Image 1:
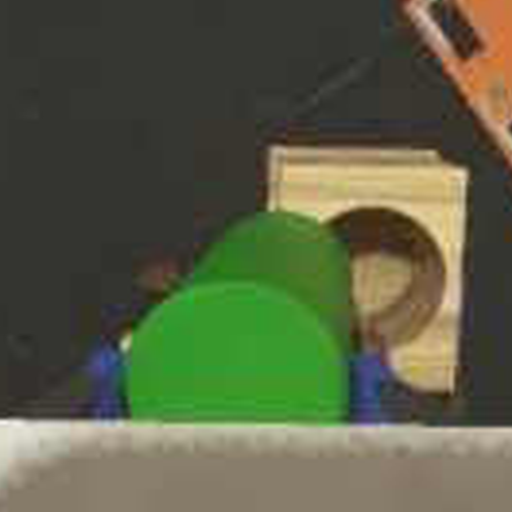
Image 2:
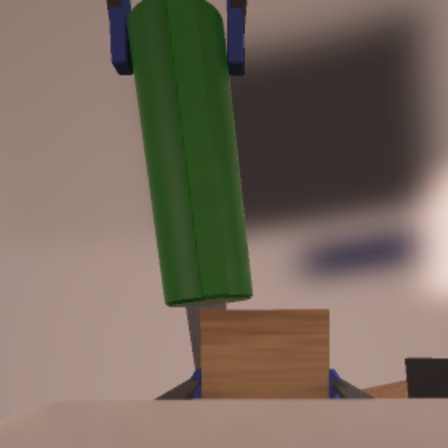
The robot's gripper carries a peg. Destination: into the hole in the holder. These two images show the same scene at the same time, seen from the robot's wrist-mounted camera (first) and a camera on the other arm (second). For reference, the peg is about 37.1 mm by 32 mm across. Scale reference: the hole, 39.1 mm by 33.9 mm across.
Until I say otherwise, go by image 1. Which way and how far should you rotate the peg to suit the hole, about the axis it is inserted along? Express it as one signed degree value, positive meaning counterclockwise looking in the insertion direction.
-12.9°
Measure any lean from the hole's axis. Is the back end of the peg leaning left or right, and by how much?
Left, 5.9°
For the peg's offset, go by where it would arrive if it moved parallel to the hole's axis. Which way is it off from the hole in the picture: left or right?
Left
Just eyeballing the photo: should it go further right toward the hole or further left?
It should go further right.
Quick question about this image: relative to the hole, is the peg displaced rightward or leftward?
It's displaced leftward.
